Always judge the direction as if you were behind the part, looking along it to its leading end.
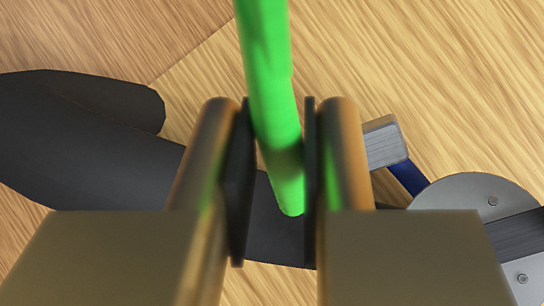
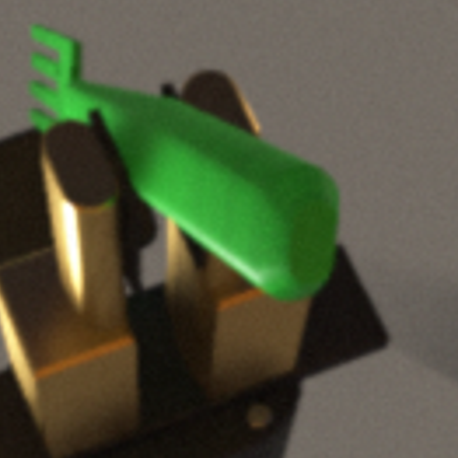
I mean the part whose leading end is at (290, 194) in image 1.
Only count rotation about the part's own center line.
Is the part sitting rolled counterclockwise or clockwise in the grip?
Counterclockwise

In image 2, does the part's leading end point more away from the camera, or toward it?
Toward
